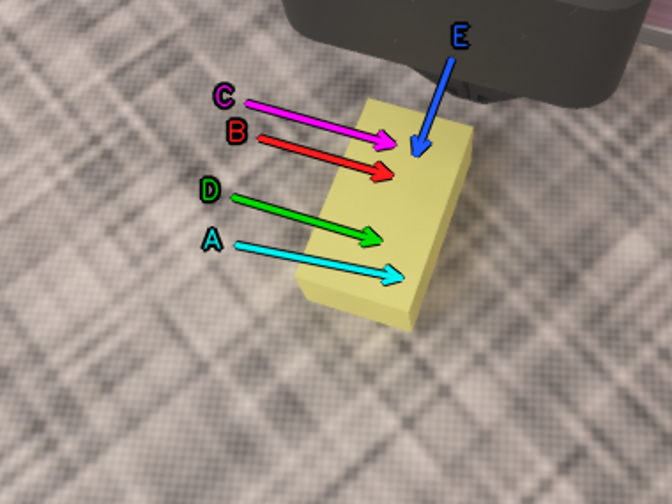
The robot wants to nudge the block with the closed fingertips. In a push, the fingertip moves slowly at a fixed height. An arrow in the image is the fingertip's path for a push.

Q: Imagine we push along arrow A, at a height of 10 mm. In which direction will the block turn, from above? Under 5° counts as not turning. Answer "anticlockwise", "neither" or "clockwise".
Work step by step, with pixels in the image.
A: The push goes from (237, 245) to (399, 277).
In the image, it goes mostly right.
The center of mass is at (389, 214).
The push's line passes below the center of mass.
Pushing right, below the center of mass, turns it counterclockwise.
Answer: anticlockwise
